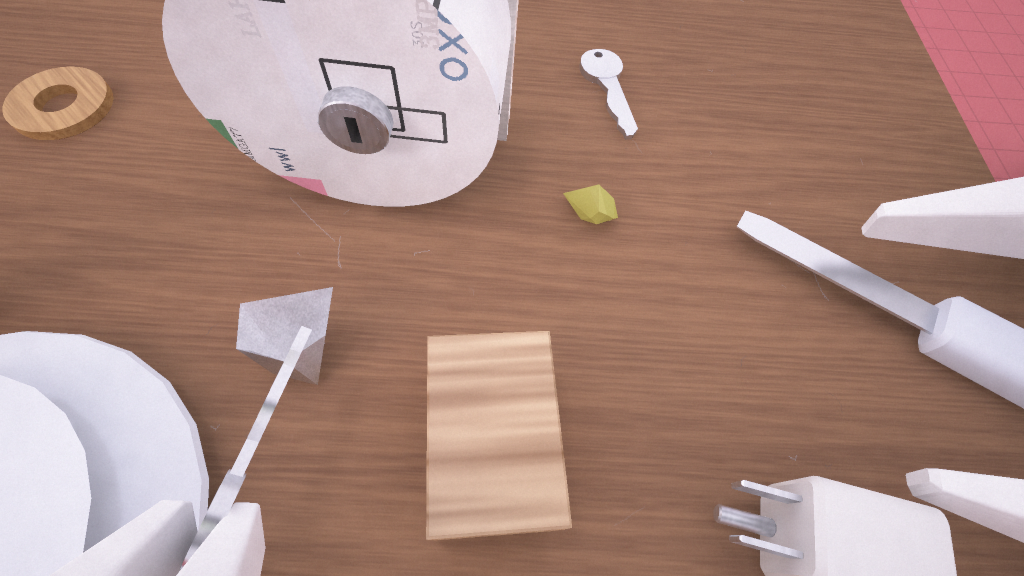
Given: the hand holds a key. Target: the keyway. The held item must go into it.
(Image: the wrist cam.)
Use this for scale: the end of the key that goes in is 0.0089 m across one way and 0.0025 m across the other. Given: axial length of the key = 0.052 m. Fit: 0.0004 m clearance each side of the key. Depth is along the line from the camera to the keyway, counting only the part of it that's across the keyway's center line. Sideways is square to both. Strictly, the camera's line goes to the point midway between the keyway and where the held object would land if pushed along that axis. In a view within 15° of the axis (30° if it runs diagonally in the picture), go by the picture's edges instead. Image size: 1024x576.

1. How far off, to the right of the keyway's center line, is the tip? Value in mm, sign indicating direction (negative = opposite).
3
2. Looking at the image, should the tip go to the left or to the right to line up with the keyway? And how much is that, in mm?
3 mm left
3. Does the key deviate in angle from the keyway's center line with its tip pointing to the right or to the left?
Right
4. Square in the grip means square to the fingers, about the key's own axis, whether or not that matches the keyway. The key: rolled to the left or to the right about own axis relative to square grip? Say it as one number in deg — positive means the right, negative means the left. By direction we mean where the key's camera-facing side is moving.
24
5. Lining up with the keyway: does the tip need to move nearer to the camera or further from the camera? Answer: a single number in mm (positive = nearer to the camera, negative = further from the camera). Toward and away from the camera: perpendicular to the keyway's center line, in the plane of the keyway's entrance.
7
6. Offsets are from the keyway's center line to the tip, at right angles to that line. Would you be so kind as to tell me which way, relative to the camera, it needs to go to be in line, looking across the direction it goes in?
Toward the camera
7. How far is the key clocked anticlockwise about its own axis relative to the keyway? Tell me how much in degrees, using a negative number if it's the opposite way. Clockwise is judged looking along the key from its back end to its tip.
-24
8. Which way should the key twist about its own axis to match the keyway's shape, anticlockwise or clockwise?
Anticlockwise
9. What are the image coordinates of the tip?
(306, 329)
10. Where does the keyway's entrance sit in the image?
(353, 130)
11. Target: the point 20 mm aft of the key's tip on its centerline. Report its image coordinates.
(267, 409)
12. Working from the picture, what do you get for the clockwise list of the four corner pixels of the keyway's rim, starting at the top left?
(343, 116), (355, 117), (362, 143), (351, 142)
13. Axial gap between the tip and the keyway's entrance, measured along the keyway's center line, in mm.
57 mm
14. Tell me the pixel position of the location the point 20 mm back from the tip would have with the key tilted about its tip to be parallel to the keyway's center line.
(281, 411)
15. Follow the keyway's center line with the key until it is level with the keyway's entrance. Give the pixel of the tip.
(360, 150)
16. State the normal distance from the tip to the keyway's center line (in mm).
8
